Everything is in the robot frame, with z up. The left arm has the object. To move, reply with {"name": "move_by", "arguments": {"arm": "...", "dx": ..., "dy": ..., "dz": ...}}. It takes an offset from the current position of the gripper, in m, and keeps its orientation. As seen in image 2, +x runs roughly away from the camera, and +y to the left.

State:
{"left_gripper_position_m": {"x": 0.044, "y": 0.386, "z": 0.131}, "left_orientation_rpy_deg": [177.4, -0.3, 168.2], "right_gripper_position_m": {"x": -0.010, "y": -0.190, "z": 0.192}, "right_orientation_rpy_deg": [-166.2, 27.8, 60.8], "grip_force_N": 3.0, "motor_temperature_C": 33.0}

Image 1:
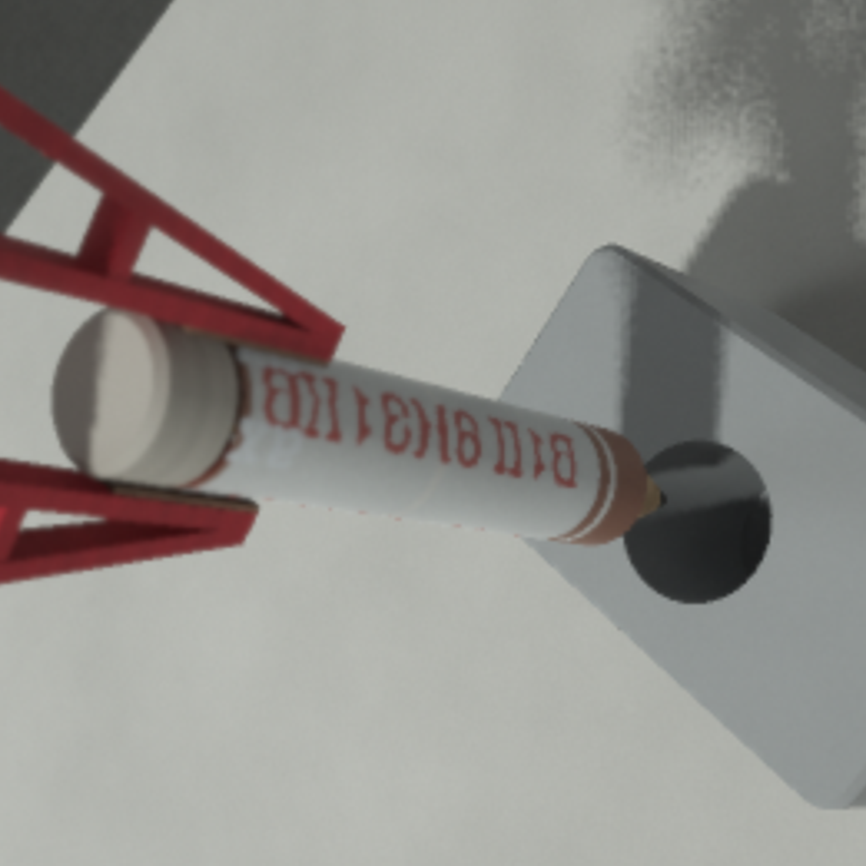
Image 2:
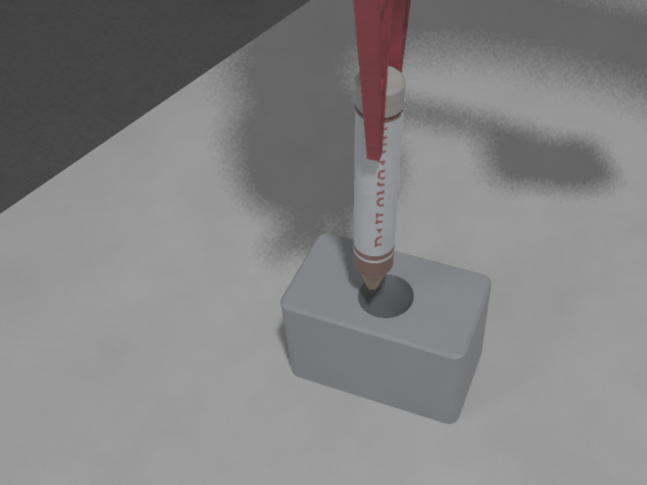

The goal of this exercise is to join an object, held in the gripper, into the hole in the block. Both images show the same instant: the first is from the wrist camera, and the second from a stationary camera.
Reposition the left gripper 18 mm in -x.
{"name": "move_by", "arguments": {"arm": "left", "dx": -0.018, "dy": 0.000, "dz": 0.000}}
